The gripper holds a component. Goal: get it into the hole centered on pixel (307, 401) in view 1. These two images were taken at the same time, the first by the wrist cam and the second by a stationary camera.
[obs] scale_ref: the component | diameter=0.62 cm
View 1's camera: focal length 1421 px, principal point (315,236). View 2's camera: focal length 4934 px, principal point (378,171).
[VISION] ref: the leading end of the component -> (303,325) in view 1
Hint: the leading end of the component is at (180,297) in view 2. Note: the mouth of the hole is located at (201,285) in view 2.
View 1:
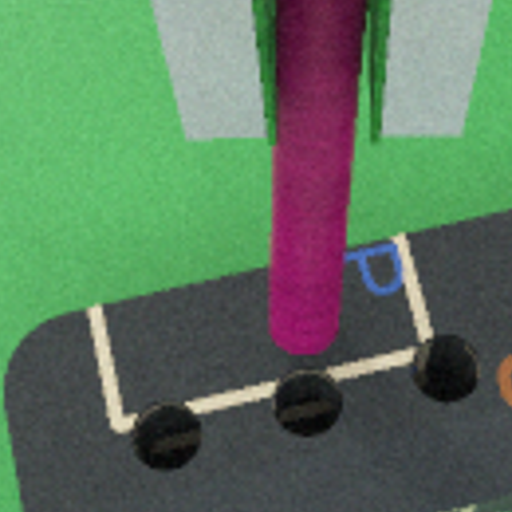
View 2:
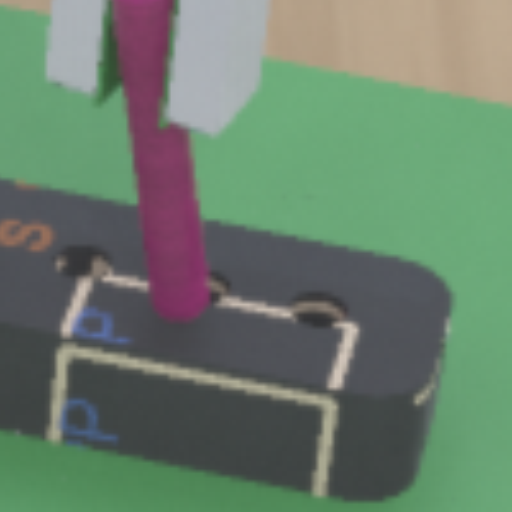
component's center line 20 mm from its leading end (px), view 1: (311,188)
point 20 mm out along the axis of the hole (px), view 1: (302,347)
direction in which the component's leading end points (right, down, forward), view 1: [-0.04, 0.59, 0.81]
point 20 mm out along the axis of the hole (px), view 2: (219,133)
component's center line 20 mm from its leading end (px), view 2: (165,176)
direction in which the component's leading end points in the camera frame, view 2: [0.05, 0.65, 0.76]
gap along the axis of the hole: 2.5 mm
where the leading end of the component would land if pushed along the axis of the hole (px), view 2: (178,316)
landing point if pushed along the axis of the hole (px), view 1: (304,332)

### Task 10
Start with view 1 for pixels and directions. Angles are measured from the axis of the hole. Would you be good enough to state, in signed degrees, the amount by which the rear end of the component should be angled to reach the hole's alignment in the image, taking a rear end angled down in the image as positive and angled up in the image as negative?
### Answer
+17°

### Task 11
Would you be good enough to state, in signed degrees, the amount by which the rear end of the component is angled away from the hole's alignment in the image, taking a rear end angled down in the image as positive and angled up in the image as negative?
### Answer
-17°

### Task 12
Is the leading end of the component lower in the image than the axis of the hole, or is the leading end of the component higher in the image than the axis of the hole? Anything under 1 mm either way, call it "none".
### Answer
higher

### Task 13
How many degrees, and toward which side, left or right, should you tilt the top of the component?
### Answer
3 degrees, left

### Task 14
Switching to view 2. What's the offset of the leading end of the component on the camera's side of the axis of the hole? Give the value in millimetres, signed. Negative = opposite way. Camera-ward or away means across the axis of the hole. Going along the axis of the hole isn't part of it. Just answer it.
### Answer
+6.1

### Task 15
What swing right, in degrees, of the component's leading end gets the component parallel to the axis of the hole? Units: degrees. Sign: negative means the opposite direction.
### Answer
-9

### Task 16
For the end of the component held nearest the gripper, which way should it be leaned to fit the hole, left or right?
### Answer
right
